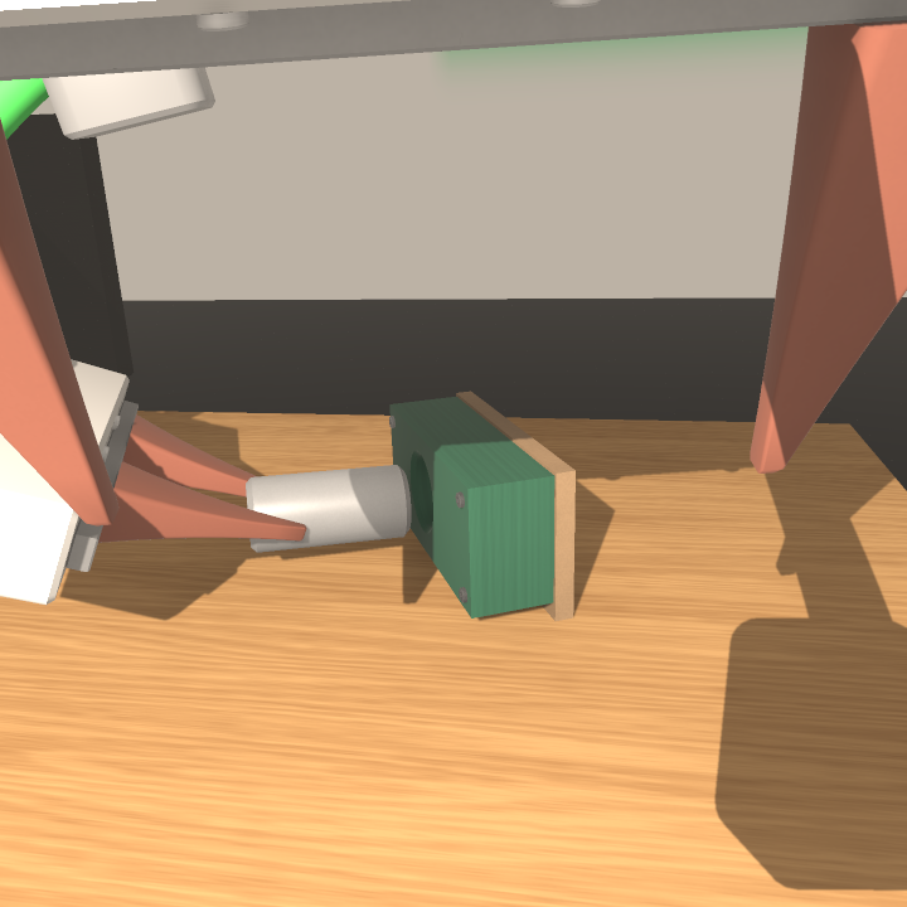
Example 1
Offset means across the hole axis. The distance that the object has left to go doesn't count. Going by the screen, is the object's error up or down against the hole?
The error is down on the screen.
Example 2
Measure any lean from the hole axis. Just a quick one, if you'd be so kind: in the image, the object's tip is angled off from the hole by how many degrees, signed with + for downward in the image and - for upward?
+3°
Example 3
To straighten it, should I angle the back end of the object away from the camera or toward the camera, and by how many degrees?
Toward the camera, 2 degrees
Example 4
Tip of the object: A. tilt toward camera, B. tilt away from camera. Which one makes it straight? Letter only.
B
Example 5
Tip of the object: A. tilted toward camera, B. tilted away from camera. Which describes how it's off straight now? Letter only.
A
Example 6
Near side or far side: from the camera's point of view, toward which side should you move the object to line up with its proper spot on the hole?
Near side
